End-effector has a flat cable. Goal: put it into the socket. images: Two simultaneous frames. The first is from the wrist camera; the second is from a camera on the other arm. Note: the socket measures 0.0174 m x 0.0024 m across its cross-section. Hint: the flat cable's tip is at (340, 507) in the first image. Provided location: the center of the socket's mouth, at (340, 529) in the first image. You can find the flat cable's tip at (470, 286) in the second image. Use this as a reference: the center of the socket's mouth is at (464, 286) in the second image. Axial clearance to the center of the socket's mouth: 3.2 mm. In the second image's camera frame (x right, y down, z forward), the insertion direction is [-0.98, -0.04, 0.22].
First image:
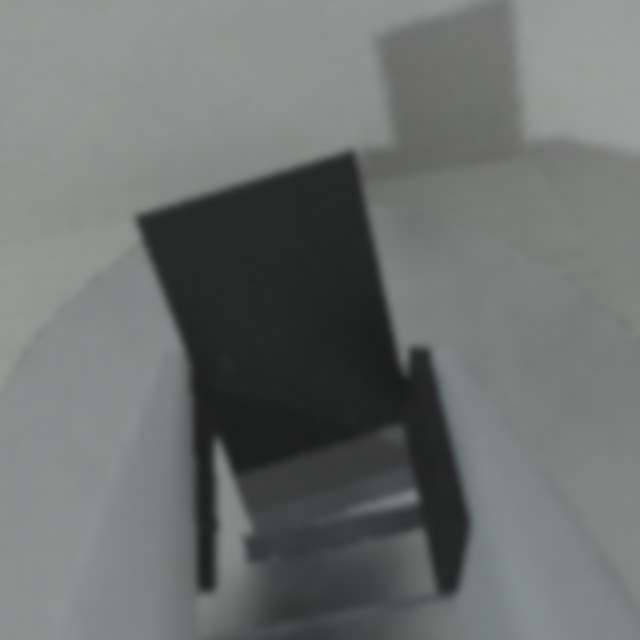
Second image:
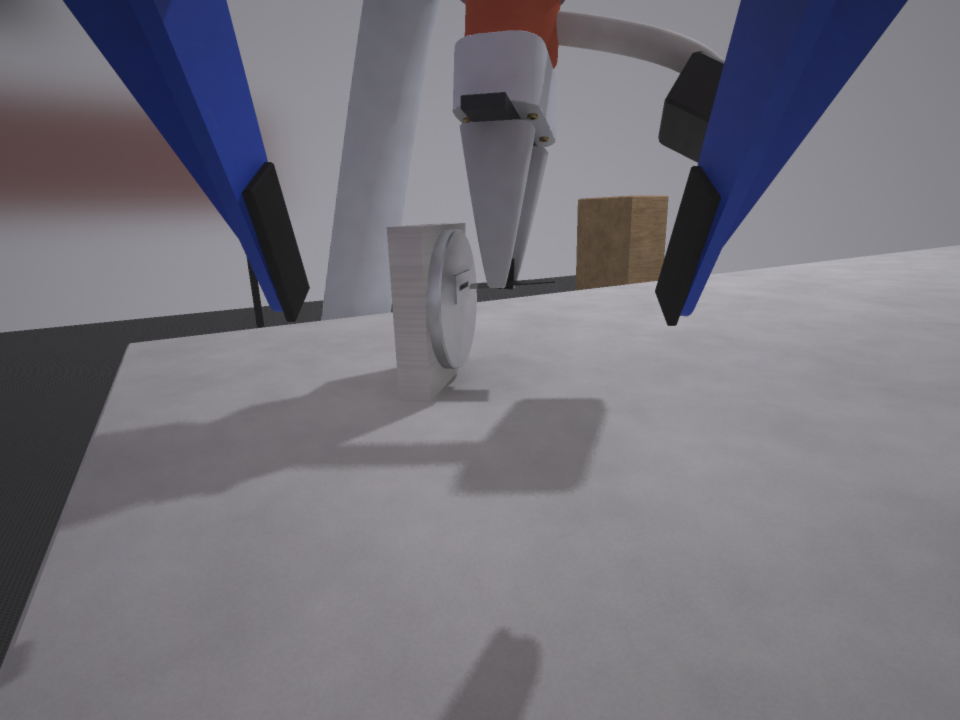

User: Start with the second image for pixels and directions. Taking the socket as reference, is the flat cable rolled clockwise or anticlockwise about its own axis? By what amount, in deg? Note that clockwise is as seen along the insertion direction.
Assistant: 0°
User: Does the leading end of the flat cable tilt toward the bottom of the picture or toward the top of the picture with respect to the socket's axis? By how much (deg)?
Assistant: down, 4°
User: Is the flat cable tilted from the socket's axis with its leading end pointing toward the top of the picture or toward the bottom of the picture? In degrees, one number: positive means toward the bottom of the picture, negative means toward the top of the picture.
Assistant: 4
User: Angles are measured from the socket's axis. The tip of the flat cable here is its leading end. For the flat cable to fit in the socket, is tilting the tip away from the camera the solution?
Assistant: Yes
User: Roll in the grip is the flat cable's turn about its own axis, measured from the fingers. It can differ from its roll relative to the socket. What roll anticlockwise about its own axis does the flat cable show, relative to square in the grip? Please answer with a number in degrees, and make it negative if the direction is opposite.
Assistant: 10
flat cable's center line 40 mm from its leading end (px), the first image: (252, 210)
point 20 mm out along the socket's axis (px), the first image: (345, 379)
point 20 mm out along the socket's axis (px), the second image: (502, 286)
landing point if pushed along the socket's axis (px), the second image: (464, 286)
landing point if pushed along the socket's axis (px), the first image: (339, 529)
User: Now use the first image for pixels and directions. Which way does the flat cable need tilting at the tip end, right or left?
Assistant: Left
